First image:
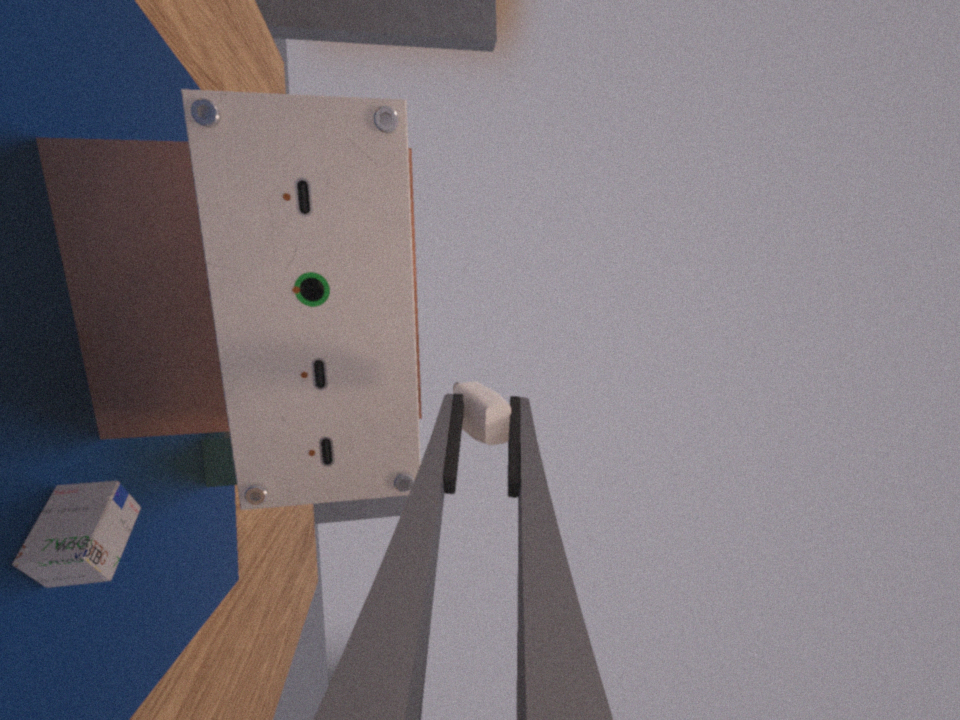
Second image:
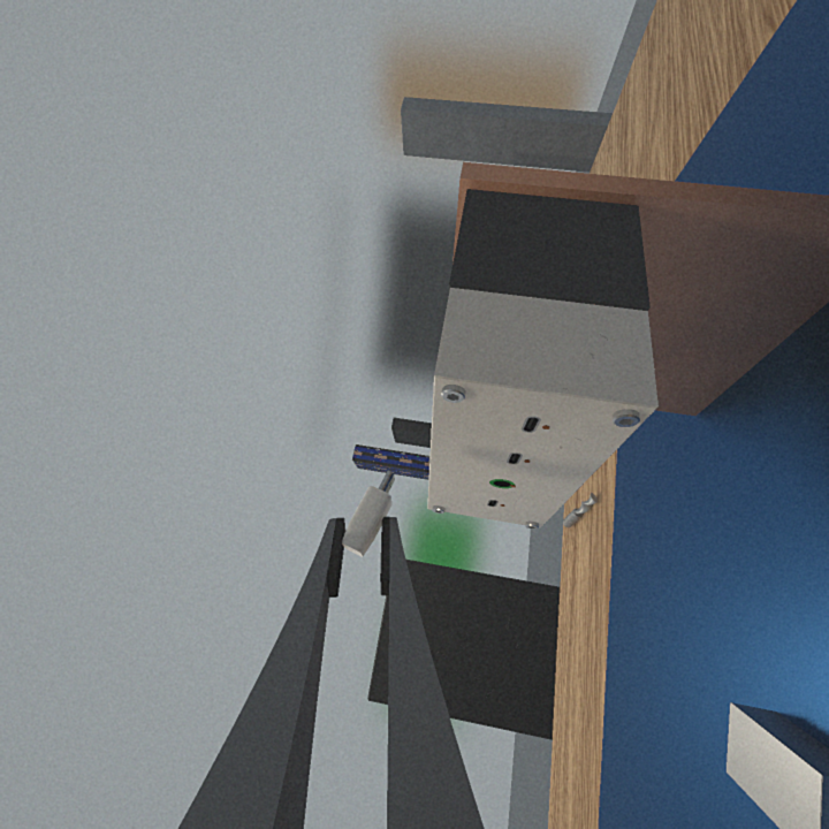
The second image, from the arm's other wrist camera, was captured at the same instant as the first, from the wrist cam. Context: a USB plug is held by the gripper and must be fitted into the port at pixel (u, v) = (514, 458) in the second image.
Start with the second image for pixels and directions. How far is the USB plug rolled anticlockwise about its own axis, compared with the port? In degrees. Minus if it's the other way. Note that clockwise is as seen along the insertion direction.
-2
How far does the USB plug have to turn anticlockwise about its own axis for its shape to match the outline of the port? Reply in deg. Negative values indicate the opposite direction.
2
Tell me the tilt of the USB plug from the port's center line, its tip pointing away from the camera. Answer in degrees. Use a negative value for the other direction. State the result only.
-1
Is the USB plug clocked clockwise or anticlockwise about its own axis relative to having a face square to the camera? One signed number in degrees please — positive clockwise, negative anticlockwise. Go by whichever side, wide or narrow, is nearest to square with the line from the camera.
-10
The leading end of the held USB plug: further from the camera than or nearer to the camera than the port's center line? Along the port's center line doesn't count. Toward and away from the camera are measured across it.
Nearer
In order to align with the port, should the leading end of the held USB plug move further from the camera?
Yes
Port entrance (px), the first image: (319, 374)
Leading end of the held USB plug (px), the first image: (456, 396)
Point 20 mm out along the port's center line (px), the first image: (306, 394)
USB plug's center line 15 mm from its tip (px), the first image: (479, 411)
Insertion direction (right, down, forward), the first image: [-0.16, -0.23, 0.96]
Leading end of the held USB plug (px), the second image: (391, 475)
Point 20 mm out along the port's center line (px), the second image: (510, 517)
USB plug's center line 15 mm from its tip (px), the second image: (369, 518)
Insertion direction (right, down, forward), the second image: [0.17, -0.86, 0.47]
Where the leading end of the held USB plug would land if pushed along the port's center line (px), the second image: (399, 435)
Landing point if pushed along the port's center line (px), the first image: (451, 382)
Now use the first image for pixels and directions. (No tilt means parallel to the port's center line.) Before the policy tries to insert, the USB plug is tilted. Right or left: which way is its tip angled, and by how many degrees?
Left, 15 degrees
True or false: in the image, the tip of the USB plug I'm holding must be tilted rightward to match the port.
True
